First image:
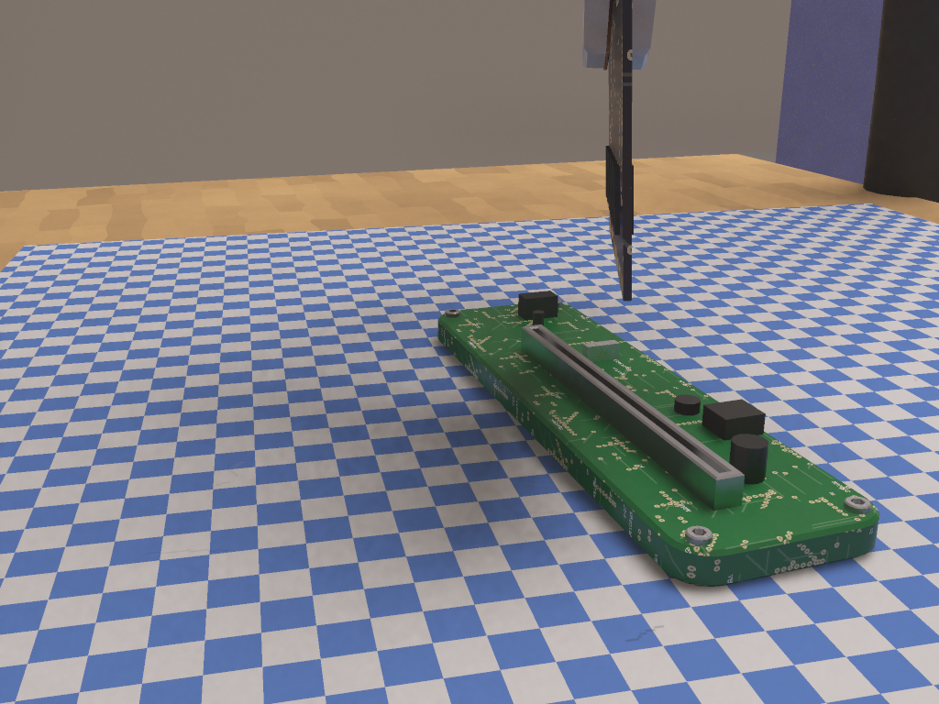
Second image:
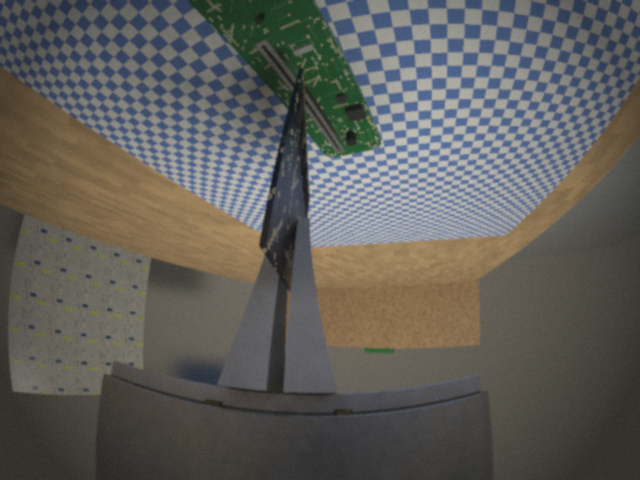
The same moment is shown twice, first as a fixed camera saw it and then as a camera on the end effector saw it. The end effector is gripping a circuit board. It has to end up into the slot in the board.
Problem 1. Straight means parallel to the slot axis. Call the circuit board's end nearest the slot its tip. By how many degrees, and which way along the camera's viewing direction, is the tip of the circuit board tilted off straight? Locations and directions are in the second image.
4° away from the camera
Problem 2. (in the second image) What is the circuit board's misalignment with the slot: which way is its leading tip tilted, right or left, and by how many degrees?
Right, 3 degrees
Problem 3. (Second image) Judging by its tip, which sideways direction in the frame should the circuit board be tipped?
Left
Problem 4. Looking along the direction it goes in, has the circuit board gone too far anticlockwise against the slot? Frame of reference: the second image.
No
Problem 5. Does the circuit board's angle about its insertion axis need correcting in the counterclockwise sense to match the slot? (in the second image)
Yes.
